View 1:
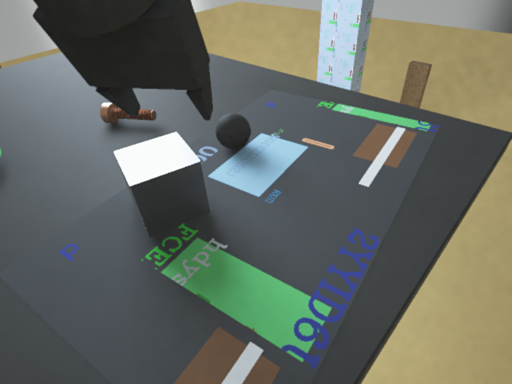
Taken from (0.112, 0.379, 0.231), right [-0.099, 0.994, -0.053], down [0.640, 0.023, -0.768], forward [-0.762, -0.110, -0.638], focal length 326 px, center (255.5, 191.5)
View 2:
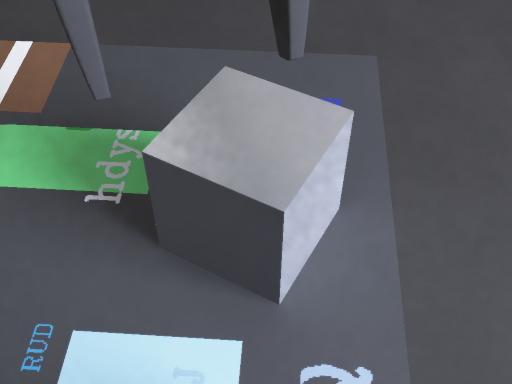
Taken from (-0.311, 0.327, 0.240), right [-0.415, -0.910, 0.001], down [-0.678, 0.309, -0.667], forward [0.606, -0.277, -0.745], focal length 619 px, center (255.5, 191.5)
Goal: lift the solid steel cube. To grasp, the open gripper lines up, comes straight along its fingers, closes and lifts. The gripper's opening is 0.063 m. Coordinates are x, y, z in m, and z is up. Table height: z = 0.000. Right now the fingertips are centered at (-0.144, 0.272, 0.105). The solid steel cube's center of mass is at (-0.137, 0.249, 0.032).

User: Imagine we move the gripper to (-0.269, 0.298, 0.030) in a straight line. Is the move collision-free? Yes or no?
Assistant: Yes
